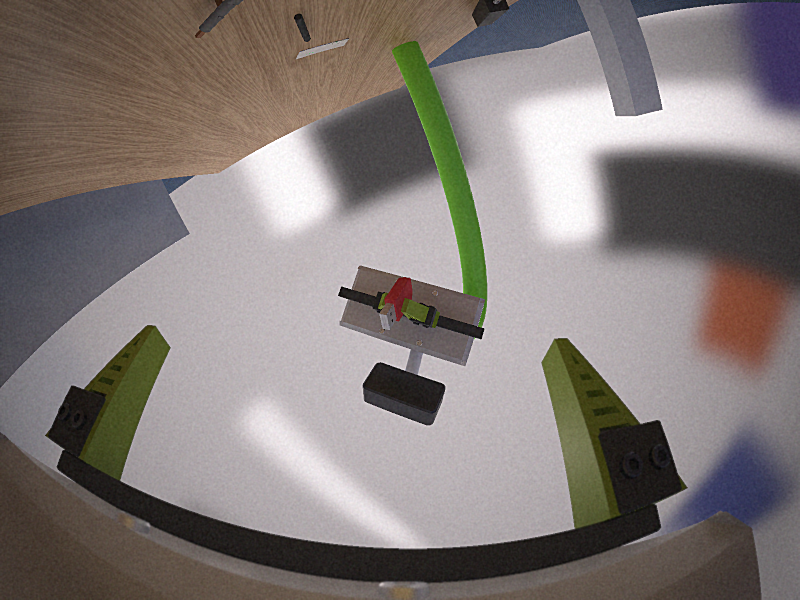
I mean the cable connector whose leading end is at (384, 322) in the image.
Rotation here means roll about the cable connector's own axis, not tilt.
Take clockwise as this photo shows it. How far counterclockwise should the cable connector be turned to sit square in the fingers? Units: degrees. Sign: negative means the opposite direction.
-10
